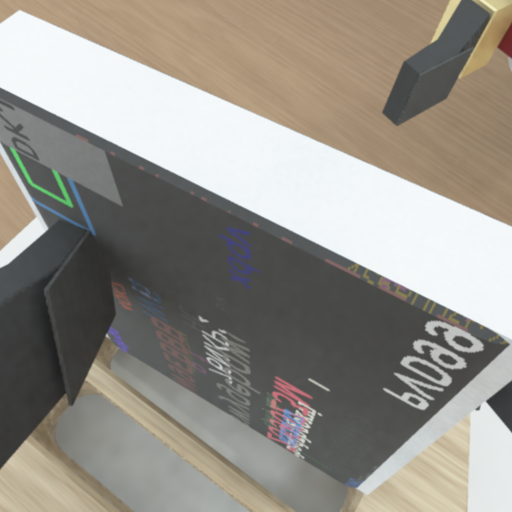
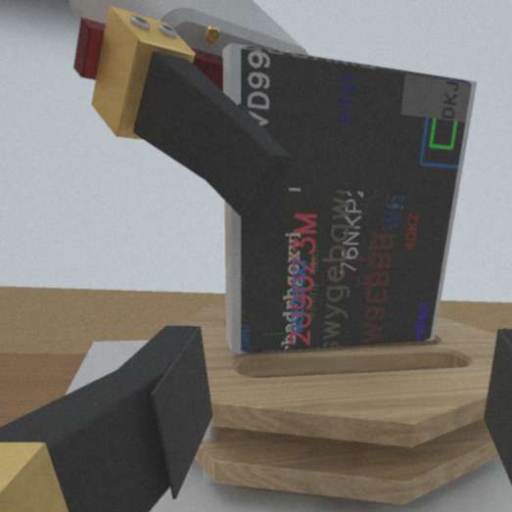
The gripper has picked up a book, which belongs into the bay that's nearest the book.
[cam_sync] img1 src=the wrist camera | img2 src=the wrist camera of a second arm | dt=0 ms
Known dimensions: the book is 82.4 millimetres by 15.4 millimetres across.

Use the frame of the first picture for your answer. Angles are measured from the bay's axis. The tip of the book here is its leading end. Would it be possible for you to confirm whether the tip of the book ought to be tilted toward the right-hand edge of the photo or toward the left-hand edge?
It ought to be tilted toward the right-hand edge.
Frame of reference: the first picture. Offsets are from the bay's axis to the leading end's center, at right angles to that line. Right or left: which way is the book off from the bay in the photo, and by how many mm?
Right, 6.4 mm
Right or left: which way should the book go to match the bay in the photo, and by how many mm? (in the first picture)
Left, 6.4 mm
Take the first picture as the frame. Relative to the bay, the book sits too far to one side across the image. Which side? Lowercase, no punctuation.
right
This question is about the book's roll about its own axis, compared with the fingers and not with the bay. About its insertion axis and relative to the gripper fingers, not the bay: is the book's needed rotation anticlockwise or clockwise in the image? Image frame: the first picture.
anticlockwise
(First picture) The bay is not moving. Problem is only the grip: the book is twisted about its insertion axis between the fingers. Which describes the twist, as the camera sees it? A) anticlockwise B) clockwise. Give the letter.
B
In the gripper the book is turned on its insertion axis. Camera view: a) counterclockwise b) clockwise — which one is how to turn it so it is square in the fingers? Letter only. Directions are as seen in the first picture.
a
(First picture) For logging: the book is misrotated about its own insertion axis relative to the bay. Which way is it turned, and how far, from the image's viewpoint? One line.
counterclockwise 5 degrees
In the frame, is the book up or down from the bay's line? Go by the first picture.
It's up from the line in the frame.
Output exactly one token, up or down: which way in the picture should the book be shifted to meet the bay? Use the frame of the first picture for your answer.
down
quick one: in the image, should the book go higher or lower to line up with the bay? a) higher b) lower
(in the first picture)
b
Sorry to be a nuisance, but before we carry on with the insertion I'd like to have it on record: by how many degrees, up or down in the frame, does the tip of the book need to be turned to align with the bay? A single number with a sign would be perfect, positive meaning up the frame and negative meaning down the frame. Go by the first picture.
+3°
